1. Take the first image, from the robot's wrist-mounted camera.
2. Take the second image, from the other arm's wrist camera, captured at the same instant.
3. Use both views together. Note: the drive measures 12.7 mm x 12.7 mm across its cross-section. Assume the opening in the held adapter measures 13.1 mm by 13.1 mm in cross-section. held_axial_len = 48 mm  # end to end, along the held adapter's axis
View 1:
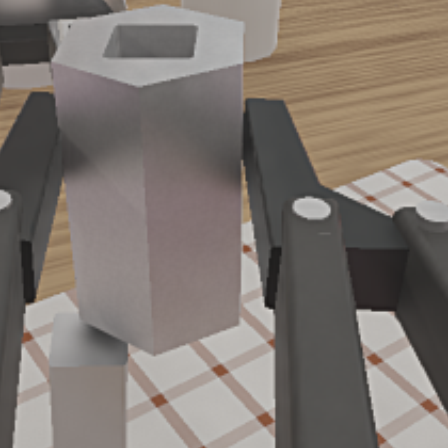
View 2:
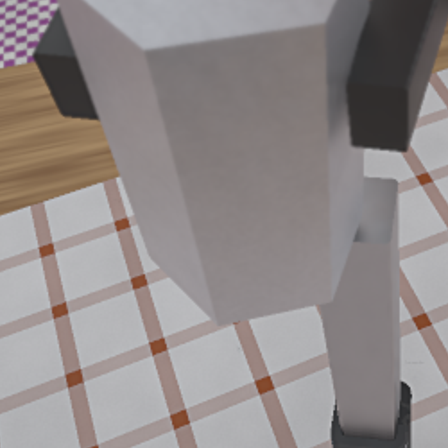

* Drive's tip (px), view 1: (89, 338)
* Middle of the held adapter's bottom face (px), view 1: (164, 292)
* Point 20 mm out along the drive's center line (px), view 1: (87, 240)
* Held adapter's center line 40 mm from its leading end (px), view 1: (154, 89)
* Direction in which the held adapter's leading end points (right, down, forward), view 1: [0.02, 0.89, 0.46]
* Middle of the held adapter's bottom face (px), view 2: (258, 236)
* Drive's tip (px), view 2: (353, 207)
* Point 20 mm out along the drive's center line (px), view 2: (345, 115)
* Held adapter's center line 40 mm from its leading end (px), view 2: (224, 14)
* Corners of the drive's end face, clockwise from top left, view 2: (319, 173), (398, 179), (390, 244), (305, 238)
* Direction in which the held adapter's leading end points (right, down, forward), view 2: [-0.03, 0.60, 0.80]
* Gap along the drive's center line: 2.4 mm
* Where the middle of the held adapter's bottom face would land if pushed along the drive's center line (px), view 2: (260, 245)
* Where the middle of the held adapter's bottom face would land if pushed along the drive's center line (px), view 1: (163, 303)
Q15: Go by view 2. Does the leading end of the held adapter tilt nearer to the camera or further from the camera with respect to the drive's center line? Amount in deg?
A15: Further, 1 degree
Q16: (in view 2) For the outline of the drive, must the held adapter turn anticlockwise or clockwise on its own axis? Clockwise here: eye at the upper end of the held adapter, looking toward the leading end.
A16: Anticlockwise
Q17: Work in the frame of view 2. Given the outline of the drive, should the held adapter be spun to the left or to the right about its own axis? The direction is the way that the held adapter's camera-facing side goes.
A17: Right
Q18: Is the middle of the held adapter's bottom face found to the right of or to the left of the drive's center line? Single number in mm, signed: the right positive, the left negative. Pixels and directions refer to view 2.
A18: -14.7
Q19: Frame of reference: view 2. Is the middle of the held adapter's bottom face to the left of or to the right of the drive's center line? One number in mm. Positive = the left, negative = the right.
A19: 14.7
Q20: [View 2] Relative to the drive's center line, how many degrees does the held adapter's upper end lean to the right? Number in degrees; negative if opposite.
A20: 4
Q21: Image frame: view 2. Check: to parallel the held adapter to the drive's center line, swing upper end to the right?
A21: No
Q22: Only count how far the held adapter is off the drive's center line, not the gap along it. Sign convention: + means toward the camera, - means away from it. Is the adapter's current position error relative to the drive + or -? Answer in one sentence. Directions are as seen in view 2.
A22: The error is +.
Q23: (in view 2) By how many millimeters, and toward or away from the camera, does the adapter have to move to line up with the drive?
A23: 4.2 mm away from the camera.
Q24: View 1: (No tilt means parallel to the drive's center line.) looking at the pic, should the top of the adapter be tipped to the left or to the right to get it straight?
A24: right
